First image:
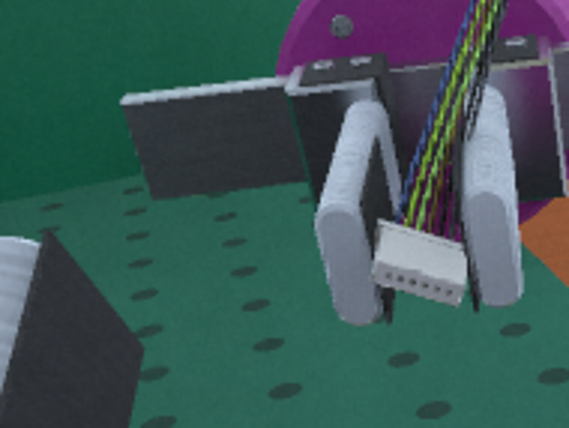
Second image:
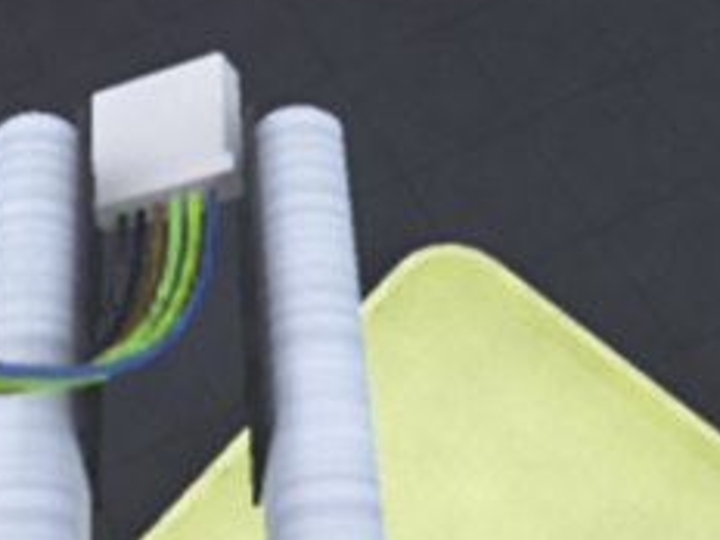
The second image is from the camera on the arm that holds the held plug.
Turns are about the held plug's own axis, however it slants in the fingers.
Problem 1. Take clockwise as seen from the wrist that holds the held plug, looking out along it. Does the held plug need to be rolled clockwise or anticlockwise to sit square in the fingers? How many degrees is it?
clockwise, 27 degrees

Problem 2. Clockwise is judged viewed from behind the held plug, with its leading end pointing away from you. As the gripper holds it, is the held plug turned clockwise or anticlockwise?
anticlockwise

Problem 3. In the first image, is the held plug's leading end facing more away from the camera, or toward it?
toward
